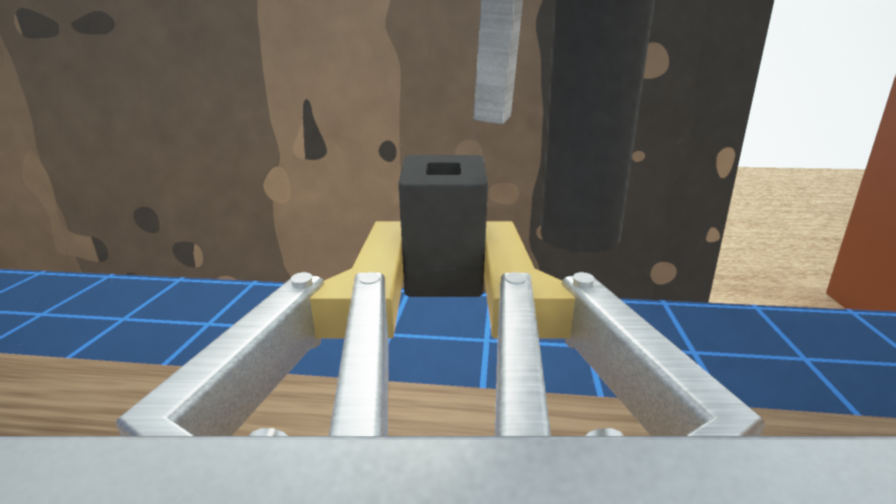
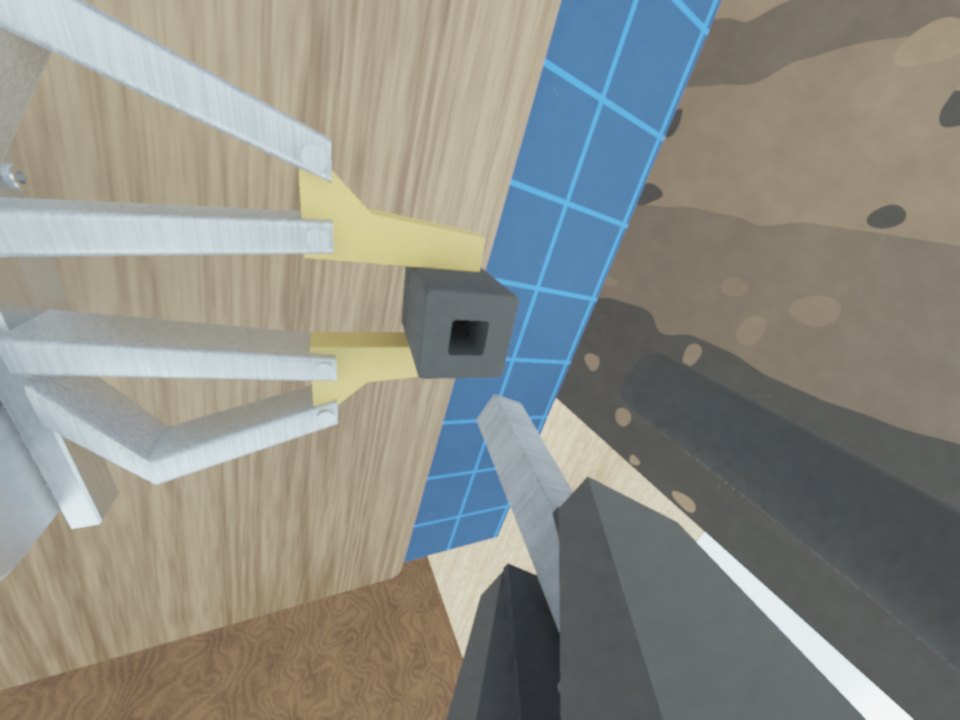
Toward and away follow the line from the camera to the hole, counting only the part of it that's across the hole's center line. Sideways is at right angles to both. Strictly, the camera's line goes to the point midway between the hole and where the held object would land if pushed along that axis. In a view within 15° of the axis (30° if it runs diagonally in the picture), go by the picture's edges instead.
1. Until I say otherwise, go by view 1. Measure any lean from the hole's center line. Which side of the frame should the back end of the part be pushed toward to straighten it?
Left
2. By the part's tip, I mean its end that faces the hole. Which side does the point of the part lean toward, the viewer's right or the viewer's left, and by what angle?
The viewer's left, 2°
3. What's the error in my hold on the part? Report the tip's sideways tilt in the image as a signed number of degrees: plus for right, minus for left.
-2°
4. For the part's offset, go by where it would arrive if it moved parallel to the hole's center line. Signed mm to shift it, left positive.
13 mm
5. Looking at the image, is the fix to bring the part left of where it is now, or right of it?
The fix is to bring it left.
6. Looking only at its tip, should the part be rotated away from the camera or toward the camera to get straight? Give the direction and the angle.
Toward the camera, 2°
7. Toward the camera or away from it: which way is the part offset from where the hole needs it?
Away
